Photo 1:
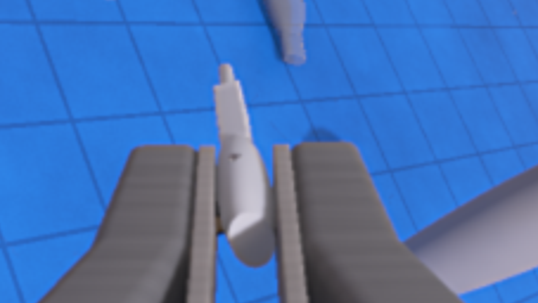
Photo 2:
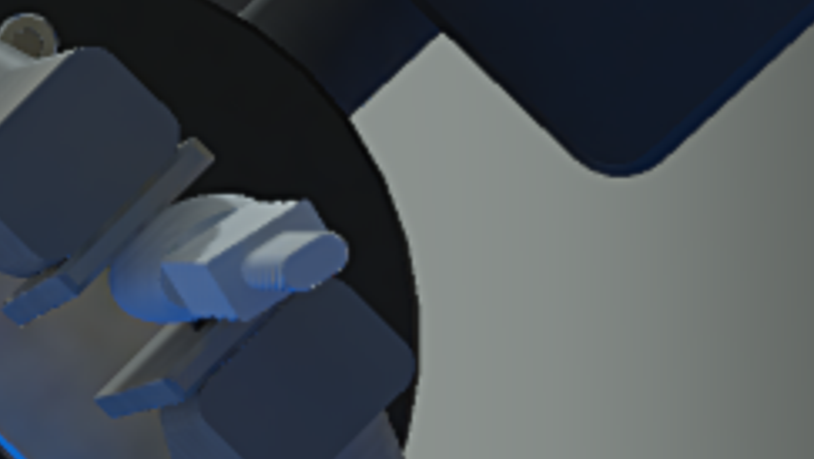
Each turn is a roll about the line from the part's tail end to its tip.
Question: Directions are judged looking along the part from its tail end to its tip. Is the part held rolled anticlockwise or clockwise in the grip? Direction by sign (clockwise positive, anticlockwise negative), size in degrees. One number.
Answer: -12.5
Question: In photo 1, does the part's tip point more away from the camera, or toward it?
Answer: away
